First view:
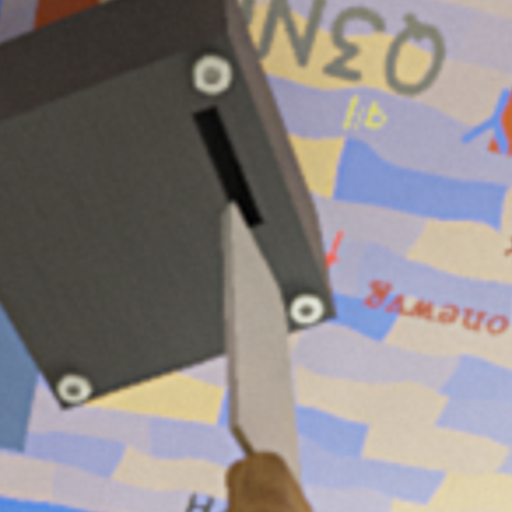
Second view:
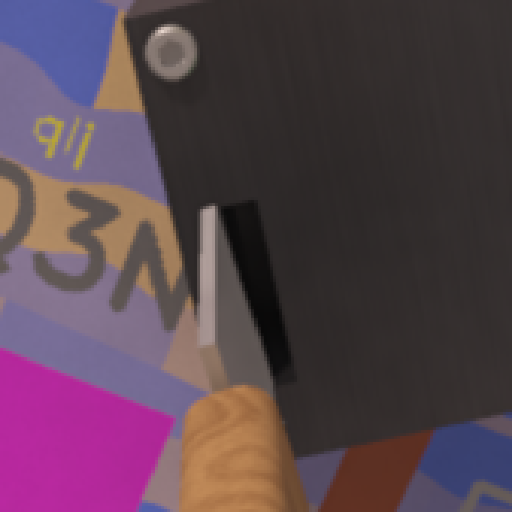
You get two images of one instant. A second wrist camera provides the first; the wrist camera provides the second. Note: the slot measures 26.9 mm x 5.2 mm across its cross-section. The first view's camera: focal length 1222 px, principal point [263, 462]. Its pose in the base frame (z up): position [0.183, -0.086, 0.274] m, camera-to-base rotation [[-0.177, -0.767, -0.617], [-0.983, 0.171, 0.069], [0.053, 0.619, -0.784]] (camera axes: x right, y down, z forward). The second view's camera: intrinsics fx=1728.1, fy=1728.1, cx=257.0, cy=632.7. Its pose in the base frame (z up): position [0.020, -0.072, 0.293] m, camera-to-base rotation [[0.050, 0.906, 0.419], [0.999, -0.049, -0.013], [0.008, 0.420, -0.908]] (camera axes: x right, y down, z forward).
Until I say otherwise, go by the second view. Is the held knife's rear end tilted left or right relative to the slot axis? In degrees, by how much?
Right, 1°
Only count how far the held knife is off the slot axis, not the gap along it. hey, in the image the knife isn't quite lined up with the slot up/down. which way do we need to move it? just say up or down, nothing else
down
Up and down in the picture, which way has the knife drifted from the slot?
Up
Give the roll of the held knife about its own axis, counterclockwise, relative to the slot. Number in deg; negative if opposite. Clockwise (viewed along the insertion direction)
+5
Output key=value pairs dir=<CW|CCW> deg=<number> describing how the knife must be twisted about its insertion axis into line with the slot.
dir=CW deg=5
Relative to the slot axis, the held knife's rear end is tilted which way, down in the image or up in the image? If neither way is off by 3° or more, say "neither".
neither
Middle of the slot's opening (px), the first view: [228, 170]
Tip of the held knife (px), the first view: [253, 245]
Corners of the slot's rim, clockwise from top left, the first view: [190, 113], [216, 104], [264, 223], [240, 231]
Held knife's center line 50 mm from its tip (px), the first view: [263, 400]
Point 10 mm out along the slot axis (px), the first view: [230, 193]
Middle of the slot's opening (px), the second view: [259, 296]
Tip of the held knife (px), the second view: [237, 282]
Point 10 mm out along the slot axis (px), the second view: [260, 314]
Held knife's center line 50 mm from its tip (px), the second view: [242, 395]
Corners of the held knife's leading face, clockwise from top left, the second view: [210, 210], [216, 208], [262, 351], [256, 353]
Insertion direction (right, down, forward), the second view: [-0.01, -0.42, 0.91]
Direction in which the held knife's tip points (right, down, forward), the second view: [-0.02, -0.42, 0.91]
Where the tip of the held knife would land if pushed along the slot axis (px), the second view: [237, 249]
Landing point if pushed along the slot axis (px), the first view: [249, 198]
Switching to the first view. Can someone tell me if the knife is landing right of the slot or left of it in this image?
It's landing right of it.
